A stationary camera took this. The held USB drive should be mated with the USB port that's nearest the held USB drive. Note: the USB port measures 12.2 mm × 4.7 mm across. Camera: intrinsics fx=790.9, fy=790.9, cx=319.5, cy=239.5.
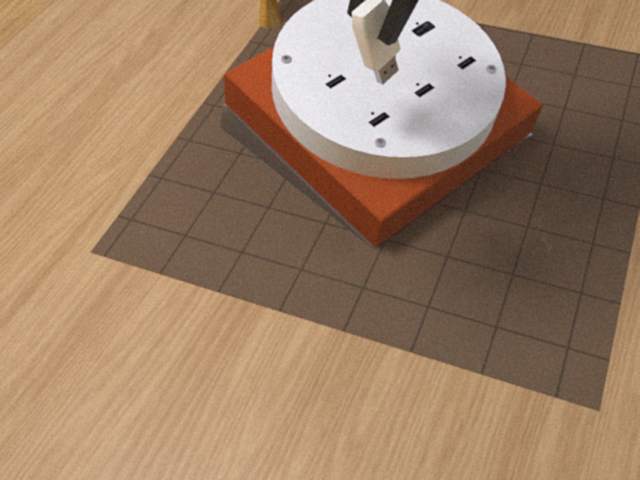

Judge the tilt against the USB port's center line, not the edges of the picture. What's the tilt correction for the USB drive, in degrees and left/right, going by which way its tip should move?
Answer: 21° left
